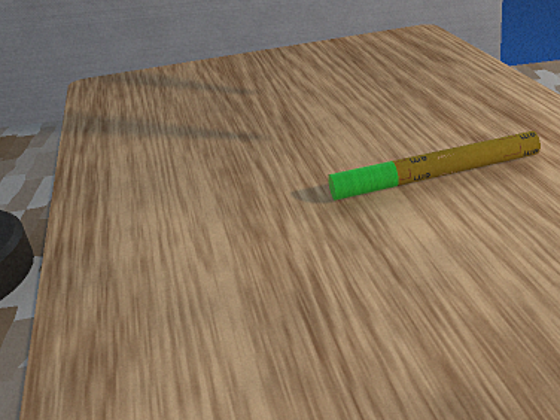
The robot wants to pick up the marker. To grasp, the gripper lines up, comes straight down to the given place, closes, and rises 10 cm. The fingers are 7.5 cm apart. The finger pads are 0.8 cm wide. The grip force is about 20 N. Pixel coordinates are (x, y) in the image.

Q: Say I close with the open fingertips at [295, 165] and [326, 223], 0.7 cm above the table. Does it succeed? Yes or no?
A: No
